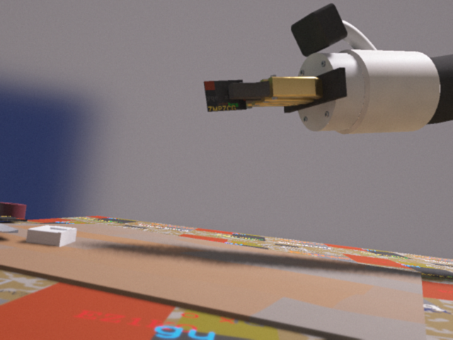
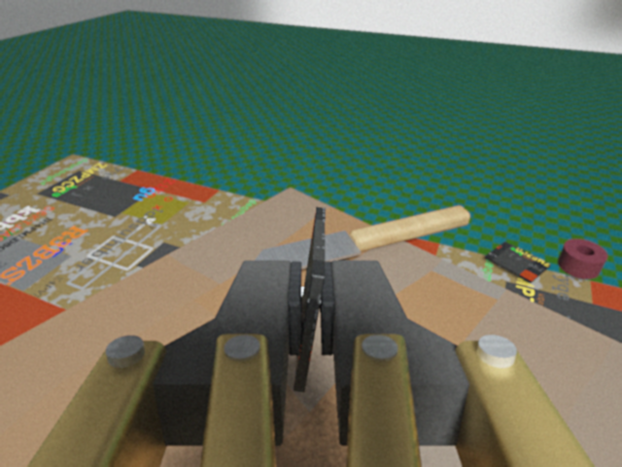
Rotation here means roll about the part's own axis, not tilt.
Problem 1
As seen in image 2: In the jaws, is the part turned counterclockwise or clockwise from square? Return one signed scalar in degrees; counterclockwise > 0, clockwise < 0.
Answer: -8.0
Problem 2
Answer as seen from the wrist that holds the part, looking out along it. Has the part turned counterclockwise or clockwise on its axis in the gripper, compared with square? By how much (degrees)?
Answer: clockwise, 8.0°
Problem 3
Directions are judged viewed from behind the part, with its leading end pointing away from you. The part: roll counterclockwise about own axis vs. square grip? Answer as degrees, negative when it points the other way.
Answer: -8.0
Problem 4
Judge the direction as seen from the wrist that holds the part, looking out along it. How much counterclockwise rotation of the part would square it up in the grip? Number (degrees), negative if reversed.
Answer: 8.0
